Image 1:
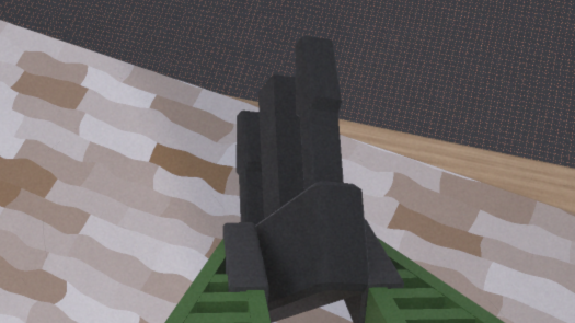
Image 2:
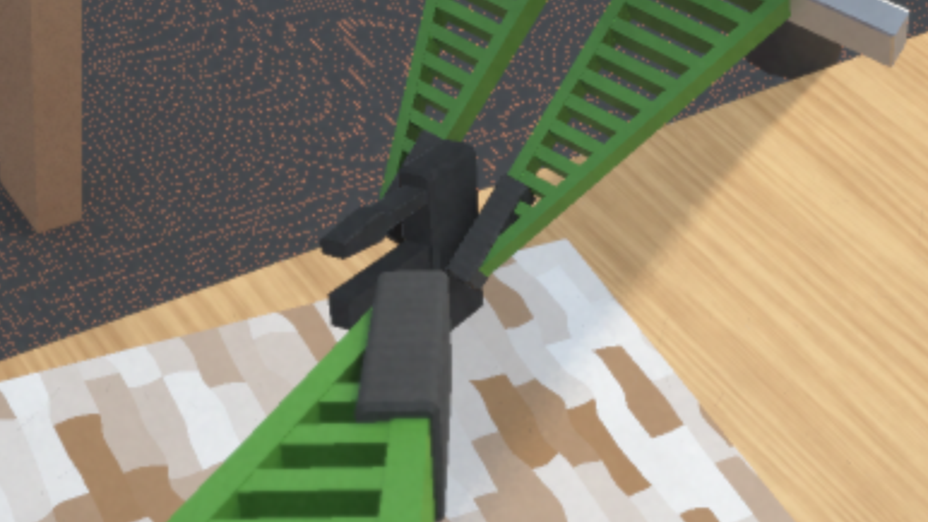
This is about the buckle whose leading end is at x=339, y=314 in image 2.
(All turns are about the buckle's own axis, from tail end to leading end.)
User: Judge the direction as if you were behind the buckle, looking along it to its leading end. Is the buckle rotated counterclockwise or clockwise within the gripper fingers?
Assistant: Clockwise
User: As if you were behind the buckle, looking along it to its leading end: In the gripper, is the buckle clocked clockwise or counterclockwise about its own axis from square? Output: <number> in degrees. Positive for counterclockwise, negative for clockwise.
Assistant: -18
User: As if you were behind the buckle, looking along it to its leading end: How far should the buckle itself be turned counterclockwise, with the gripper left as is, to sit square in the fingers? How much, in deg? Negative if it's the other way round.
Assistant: 18
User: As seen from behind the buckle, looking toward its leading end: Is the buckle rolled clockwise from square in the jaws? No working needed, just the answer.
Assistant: Yes
